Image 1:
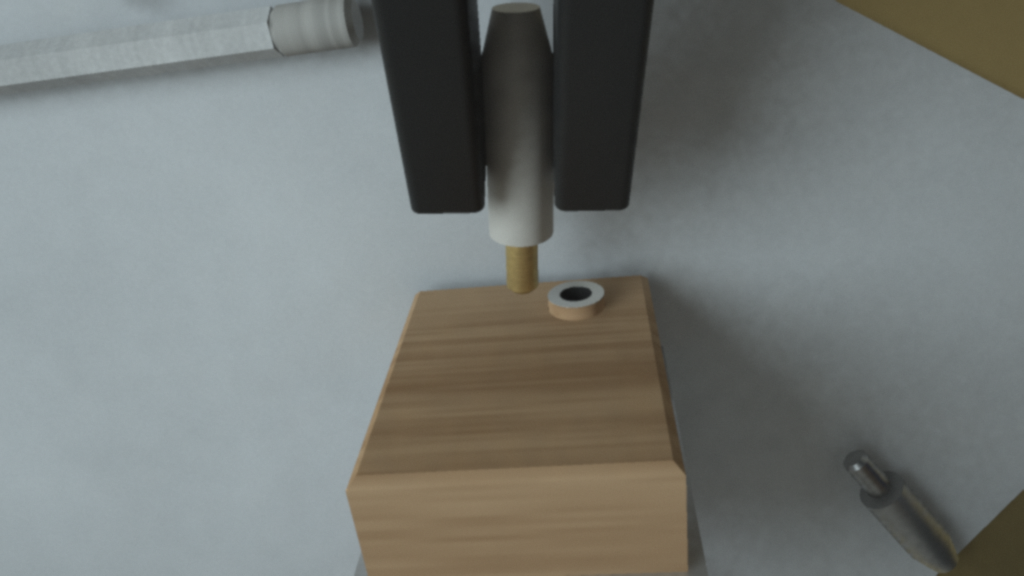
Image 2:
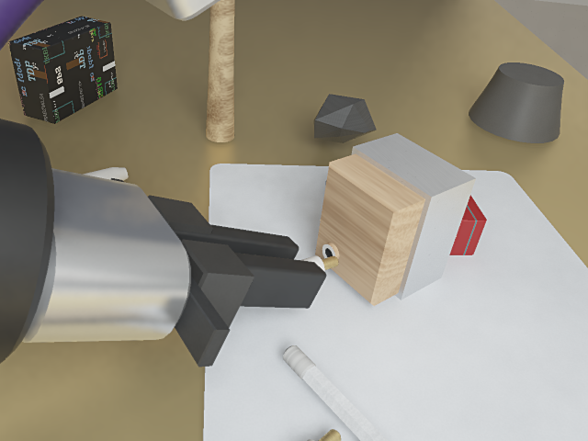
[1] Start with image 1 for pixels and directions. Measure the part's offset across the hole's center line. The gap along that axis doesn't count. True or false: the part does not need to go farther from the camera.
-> False

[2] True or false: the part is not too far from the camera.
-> True

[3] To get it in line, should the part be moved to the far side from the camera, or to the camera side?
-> To the far side from the camera, 2.8 mm.

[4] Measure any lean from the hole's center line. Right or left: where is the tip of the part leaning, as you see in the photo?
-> left

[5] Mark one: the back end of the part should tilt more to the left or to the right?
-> left

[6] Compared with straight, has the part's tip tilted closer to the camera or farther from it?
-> Farther from the camera.

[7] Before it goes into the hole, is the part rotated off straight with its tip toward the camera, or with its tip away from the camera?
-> It's rotated with its tip away from the camera.

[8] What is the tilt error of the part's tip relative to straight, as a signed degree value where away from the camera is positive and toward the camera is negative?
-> +4°

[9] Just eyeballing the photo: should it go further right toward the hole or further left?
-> It should go further right.

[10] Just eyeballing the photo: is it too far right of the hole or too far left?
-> It's too far left.

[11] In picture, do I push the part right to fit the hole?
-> Yes
